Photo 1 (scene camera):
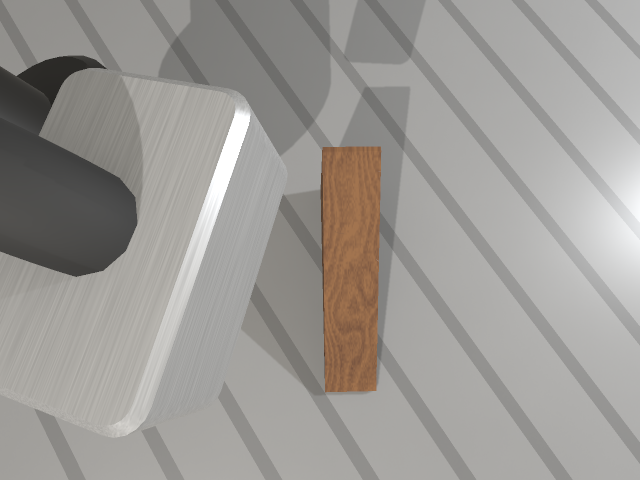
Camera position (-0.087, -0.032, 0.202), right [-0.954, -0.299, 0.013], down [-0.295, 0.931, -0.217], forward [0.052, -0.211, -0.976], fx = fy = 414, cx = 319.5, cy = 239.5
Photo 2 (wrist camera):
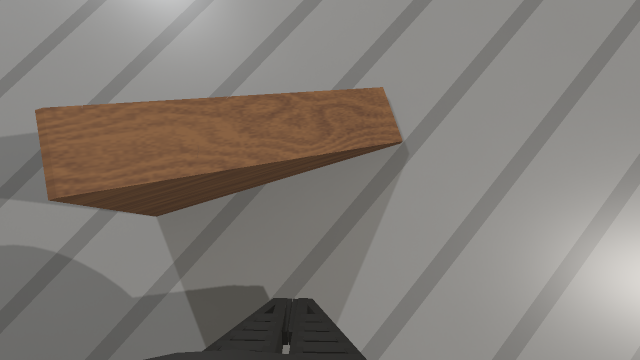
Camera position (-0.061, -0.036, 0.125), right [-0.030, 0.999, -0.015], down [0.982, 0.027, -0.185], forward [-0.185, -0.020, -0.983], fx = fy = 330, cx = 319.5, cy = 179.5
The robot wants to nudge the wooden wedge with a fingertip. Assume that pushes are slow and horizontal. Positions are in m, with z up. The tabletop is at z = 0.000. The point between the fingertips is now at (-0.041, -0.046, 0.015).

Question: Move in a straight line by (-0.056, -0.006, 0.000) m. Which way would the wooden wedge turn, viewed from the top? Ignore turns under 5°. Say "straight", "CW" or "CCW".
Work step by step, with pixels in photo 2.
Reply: The push goes from (293, 305) to (283, 136).
In photo 2, it goes mostly up.
The center of mass is at (223, 150).
The push's line passes right of the center of mass.
Pushing up, right of the center of mass, turns it counterclockwise.
Answer: CCW
